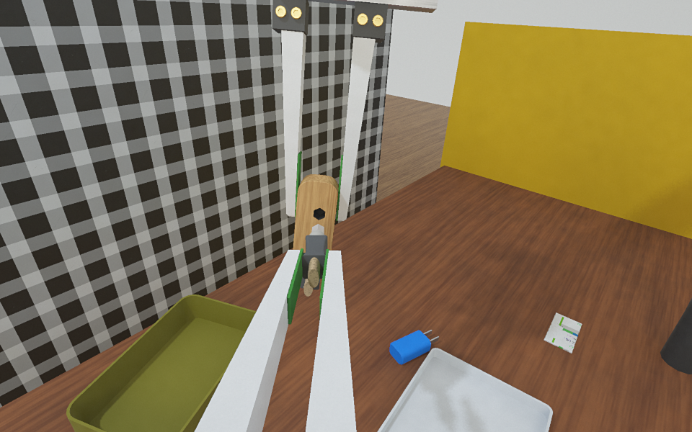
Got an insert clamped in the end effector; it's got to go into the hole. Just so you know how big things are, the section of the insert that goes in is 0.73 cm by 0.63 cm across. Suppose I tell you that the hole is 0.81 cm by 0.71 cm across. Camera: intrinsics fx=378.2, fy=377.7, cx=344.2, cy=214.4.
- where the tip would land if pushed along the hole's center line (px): (321,214)
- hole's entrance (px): (319,214)
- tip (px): (318,229)
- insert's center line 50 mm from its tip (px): (313,277)
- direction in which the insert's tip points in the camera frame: [-0.03, -0.36, 0.93]

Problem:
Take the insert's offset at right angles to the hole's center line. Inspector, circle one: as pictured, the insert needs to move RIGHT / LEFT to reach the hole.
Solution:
Left

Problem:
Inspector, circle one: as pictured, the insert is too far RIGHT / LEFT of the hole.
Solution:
Right

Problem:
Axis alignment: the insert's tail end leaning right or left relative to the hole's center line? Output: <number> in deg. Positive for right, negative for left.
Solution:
+2

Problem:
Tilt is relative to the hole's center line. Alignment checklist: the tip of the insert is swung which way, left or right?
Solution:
left
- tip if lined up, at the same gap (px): (315,229)
